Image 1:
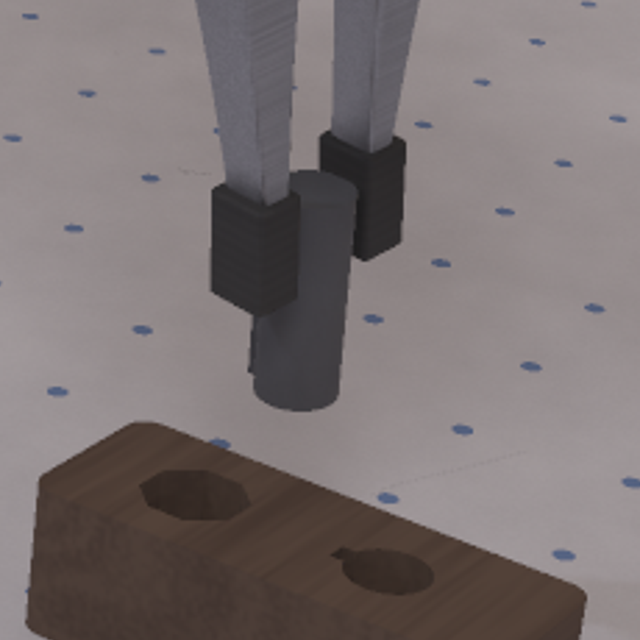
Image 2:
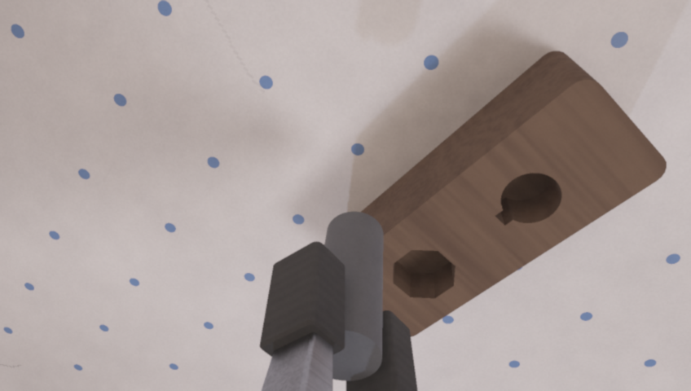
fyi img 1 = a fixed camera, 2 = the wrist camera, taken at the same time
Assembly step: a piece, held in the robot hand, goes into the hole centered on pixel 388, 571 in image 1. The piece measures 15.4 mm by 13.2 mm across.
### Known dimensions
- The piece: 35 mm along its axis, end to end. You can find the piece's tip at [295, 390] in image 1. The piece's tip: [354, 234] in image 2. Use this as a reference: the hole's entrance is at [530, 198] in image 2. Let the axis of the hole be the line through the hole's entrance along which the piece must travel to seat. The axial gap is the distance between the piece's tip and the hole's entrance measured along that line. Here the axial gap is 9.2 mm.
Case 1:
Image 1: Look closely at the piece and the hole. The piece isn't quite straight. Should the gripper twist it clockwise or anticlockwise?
anticlockwise

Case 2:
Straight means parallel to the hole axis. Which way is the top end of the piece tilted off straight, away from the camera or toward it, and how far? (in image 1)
Toward the camera, 3 degrees

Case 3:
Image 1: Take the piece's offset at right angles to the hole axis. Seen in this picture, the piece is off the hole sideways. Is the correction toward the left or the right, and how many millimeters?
Toward the right, 17.3 mm

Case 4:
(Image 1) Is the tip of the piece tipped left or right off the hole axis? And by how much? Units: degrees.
right, 2°

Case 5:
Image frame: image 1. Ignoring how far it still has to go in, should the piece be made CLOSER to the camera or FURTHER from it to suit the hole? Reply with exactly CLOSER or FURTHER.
CLOSER

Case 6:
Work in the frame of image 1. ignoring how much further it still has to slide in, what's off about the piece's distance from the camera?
it's too far
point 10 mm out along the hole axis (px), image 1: [396, 511]
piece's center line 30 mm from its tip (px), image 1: [310, 216]
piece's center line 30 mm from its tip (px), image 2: [345, 336]
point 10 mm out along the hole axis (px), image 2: [540, 222]
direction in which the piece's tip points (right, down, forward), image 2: [0.07, -0.54, 0.84]
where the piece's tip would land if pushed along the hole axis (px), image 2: [358, 213]
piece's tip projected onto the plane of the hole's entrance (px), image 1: [289, 442]

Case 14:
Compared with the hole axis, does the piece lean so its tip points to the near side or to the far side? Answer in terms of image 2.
near side

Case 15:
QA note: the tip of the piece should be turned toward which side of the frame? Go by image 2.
Right
